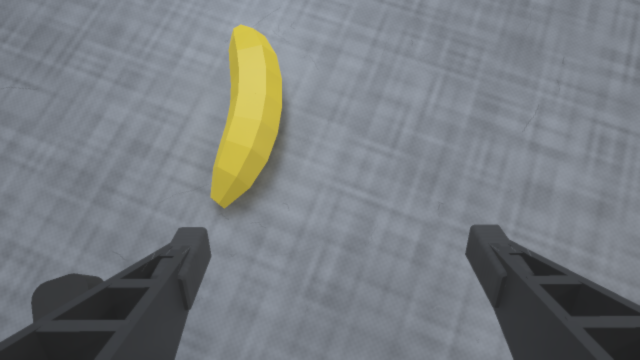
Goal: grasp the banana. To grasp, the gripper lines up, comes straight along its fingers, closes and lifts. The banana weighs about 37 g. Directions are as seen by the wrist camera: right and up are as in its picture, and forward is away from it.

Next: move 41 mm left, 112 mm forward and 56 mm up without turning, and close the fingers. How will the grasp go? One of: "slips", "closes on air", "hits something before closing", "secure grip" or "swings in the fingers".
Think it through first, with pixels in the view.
Open fingertips: (192, 104) and (311, 102)
Their height above the table: 10 mm
Way in: clear.
The fingers overlap it by 22 mm from their tips.
Width at the pads: 27 mm
Once gripped, the pads press on it about 5° from head-on.
Weight: about 37 g
Center of mass: (249, 105)
The pads can hold that.
Answer: secure grip
